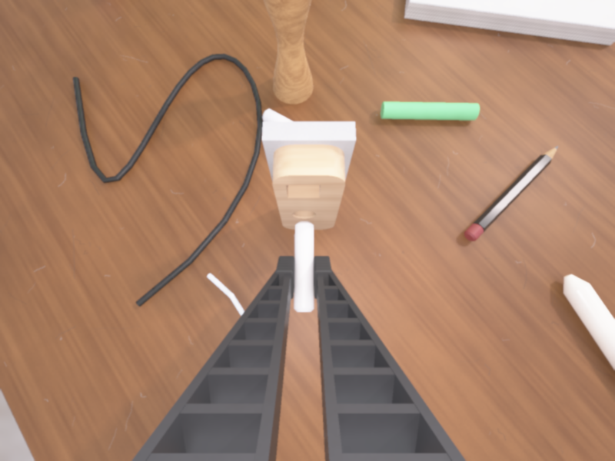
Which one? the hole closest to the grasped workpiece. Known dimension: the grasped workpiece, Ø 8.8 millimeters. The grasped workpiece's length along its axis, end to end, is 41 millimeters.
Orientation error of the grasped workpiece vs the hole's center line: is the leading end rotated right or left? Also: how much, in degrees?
0 deg
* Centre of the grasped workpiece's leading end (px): (304, 223)
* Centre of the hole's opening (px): (304, 214)
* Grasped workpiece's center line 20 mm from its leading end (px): (304, 264)
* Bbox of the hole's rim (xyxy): [293, 211, 314, 218]
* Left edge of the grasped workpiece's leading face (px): (297, 223)
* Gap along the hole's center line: 4 mm
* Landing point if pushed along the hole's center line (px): (304, 214)
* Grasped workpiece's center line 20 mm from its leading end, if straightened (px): (304, 265)
